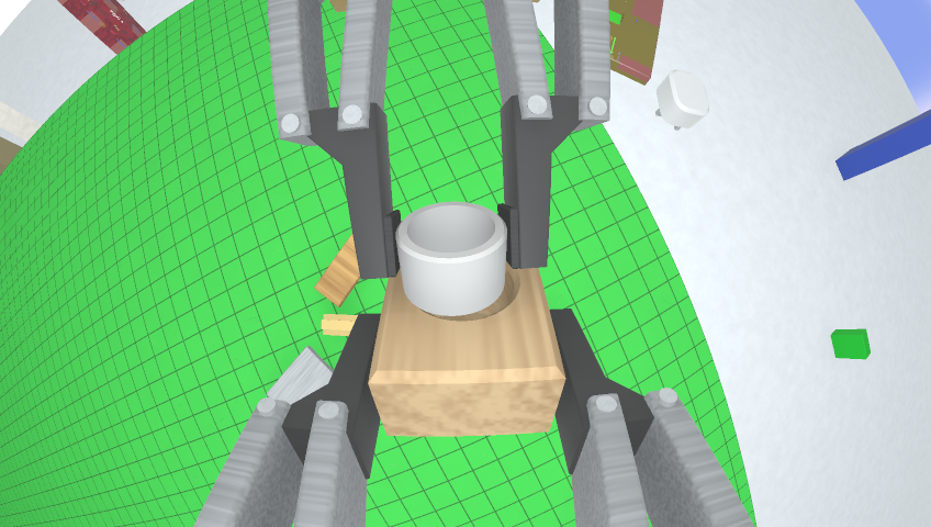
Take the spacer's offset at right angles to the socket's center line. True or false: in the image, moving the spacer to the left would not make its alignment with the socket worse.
False
